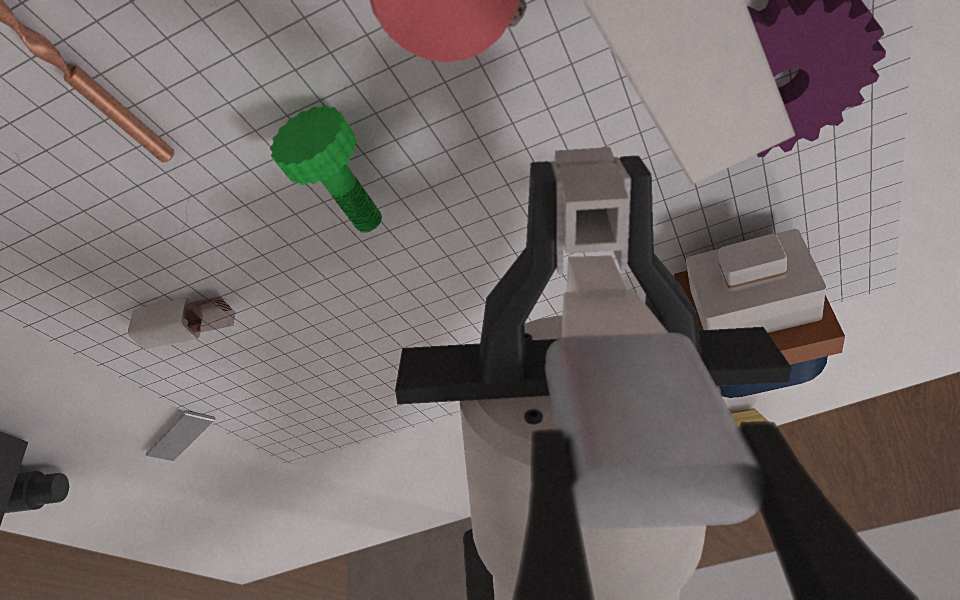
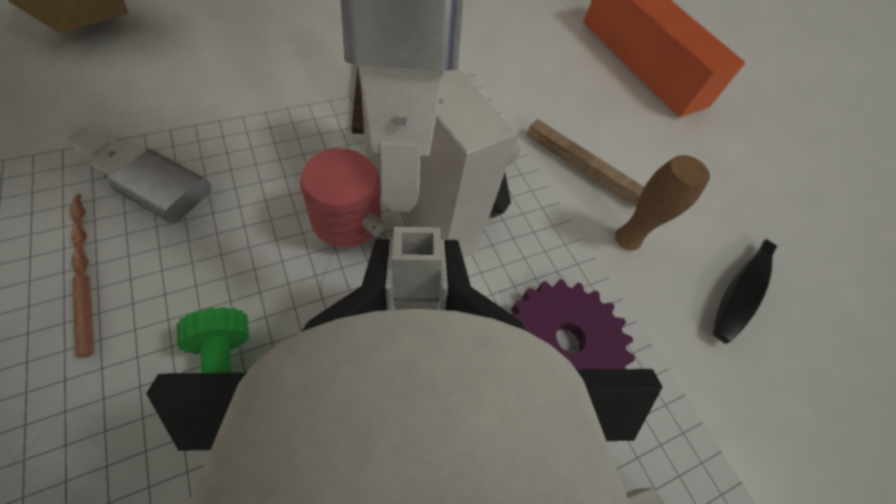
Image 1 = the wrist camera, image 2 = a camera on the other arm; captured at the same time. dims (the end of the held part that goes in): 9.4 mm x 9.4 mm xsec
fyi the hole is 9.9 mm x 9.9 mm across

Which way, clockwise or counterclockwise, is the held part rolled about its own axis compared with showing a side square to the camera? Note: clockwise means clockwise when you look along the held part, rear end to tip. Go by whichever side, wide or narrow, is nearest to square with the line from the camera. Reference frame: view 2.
clockwise

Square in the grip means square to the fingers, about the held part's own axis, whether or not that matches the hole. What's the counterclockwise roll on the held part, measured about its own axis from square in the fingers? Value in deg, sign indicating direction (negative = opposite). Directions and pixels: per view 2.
0

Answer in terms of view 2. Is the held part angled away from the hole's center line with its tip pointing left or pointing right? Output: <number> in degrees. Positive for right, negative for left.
-1

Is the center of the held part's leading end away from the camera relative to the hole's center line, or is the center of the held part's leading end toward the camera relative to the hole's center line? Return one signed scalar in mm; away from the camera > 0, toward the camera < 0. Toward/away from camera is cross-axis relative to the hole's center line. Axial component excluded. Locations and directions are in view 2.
-0.7

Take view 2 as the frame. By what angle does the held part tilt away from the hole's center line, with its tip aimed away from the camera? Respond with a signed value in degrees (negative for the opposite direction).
-10

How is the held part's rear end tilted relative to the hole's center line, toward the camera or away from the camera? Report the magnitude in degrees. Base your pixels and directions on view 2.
away, 10 degrees

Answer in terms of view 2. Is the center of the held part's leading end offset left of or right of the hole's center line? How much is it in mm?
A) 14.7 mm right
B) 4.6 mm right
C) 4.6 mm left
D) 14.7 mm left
C
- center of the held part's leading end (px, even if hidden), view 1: (585, 266)
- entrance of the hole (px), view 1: (596, 226)
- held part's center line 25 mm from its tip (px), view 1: (606, 324)
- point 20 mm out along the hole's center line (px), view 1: (610, 277)
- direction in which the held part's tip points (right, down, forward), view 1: [-0.03, -0.47, 0.88]
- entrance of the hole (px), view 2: (417, 242)
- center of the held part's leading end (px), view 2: (401, 206)
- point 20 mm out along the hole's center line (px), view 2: (417, 189)
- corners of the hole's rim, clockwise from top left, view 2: (401, 231), (432, 232), (433, 254), (400, 254)
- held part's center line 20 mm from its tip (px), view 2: (401, 137)
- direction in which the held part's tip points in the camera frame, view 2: [-0.07, 0.82, 0.57]
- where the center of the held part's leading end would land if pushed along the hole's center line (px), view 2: (402, 244)
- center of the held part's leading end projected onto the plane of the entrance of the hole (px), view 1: (577, 231)

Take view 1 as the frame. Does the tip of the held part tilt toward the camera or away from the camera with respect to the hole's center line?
away

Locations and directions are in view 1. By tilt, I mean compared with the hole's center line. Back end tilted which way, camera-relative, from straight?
Toward the camera.
